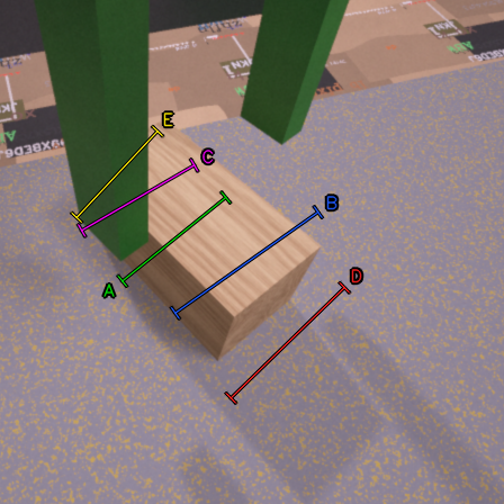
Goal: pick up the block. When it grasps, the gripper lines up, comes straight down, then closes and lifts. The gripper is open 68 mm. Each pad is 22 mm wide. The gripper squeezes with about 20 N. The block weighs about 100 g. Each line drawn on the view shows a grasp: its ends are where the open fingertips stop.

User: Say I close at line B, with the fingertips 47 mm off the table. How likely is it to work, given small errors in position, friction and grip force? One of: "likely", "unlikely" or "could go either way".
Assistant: unlikely
